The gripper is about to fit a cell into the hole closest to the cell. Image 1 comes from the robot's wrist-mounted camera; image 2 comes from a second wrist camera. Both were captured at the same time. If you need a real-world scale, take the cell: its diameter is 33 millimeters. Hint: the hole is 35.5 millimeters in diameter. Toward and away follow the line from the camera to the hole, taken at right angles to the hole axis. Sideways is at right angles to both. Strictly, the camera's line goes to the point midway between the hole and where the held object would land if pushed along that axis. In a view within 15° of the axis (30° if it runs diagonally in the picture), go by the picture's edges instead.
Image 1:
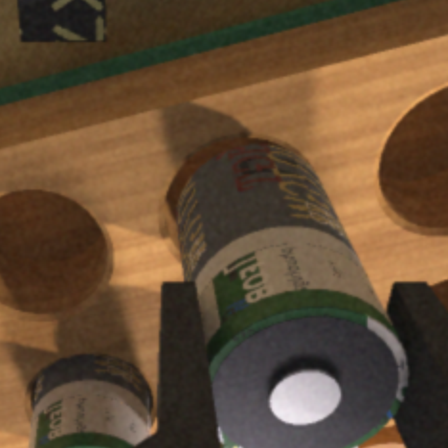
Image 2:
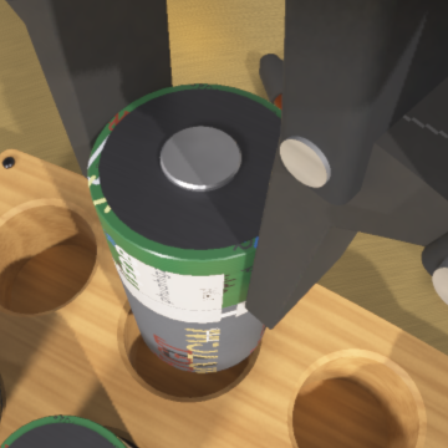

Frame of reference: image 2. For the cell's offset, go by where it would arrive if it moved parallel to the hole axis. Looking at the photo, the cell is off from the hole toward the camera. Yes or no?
No
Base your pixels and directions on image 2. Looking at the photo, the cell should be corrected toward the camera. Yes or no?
Yes
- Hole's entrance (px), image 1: (239, 212)
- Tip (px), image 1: (249, 214)
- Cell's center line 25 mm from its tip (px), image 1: (267, 273)
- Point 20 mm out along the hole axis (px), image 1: (251, 255)
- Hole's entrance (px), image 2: (189, 330)
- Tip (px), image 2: (202, 308)
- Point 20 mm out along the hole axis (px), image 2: (186, 303)
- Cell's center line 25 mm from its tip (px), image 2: (201, 265)
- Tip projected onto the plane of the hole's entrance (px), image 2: (202, 321)
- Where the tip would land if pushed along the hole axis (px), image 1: (244, 195)
